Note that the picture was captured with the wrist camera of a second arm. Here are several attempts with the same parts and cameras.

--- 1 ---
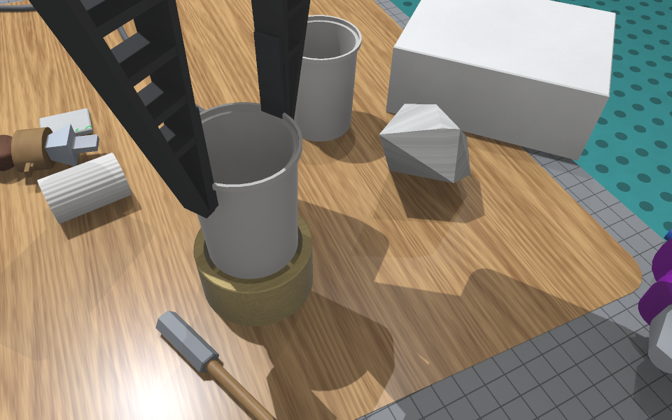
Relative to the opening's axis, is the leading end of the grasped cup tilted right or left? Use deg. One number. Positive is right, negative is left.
0.0

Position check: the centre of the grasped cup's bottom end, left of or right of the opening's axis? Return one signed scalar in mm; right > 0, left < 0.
0.0

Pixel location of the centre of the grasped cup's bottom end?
[253, 241]

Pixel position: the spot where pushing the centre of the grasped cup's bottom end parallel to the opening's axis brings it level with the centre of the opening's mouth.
[253, 242]

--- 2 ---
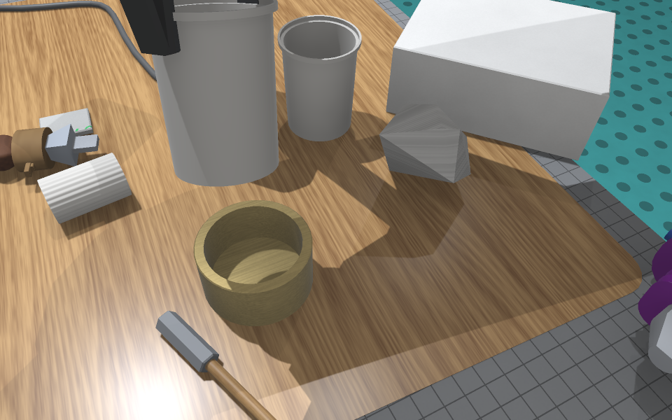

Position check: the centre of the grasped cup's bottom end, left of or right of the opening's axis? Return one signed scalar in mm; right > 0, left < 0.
-4.5

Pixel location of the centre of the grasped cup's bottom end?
[227, 164]

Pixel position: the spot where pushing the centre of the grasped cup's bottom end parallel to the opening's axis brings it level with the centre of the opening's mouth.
[239, 236]

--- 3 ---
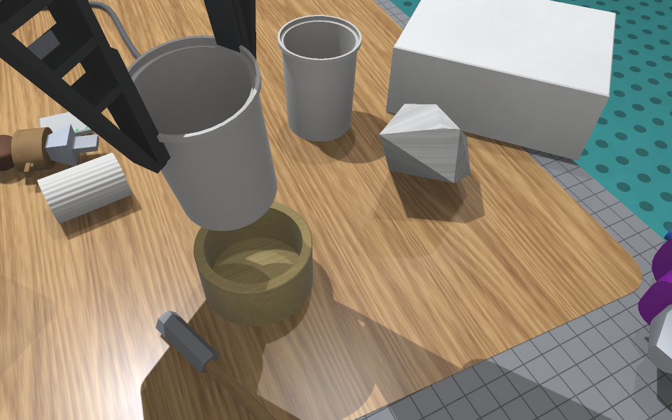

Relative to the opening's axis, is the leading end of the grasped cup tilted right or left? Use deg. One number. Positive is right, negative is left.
6.4

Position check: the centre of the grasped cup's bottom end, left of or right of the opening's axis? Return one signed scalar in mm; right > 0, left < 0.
-5.4

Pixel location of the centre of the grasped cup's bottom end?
[229, 189]

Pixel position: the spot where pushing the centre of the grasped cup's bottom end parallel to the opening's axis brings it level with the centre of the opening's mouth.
[237, 234]

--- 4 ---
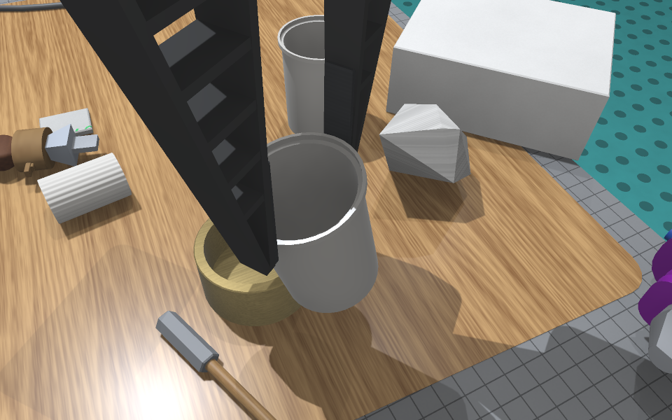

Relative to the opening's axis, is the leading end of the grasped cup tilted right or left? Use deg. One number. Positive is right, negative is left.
12.6

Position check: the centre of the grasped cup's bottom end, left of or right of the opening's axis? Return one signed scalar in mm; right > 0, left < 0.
26.9

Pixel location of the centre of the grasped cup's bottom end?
[331, 268]

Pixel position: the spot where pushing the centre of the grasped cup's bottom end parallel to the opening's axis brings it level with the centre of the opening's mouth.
[330, 275]

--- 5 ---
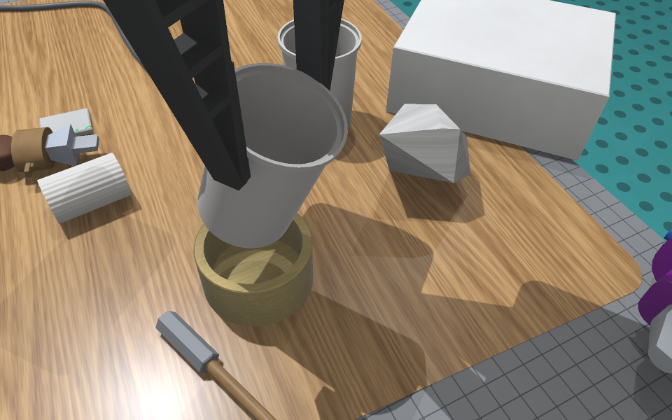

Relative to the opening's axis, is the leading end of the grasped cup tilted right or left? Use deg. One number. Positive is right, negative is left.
-17.2

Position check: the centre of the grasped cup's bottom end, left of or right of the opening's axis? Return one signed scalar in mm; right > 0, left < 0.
-0.9

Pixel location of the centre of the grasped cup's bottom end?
[245, 206]

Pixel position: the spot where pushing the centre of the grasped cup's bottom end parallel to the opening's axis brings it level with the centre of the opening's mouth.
[250, 237]

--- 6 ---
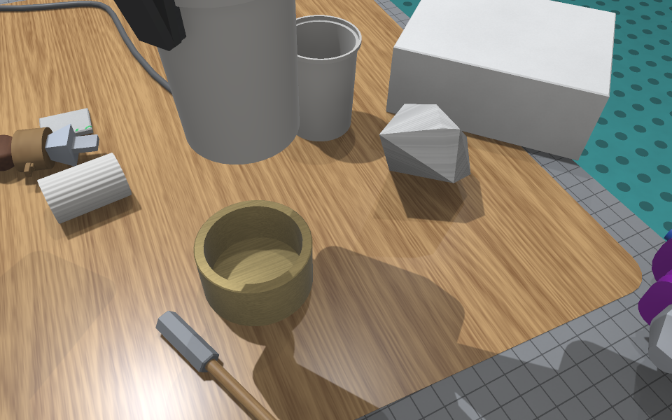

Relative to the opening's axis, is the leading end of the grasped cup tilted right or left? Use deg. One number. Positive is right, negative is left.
1.7

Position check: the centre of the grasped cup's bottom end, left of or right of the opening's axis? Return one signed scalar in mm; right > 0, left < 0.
1.8

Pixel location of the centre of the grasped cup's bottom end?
[242, 124]

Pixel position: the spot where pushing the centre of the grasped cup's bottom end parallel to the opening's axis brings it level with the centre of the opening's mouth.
[258, 245]

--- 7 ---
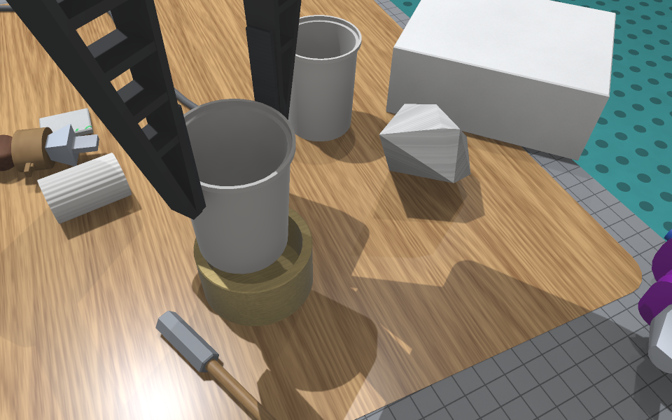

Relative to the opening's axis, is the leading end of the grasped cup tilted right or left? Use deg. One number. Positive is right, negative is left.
-1.5

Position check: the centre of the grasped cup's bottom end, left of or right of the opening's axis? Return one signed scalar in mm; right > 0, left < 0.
-3.2

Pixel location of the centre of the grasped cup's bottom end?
[243, 235]

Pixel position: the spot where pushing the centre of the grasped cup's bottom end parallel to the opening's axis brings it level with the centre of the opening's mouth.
[243, 237]

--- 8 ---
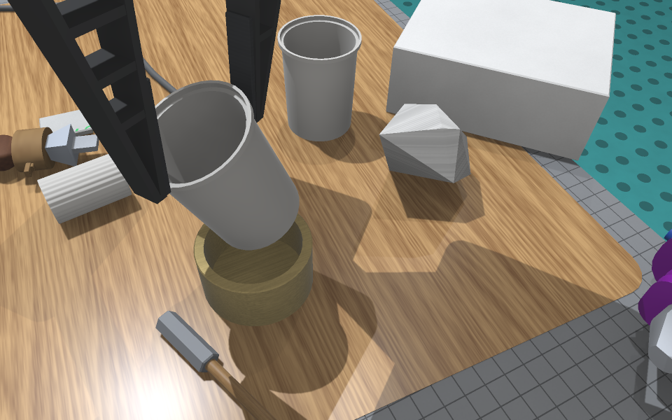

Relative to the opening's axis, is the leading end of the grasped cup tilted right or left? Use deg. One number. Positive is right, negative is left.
19.5

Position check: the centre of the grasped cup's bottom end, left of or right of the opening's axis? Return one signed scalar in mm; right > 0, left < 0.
3.0

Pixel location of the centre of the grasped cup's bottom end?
[257, 209]

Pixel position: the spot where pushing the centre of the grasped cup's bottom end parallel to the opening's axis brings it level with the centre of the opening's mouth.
[259, 223]
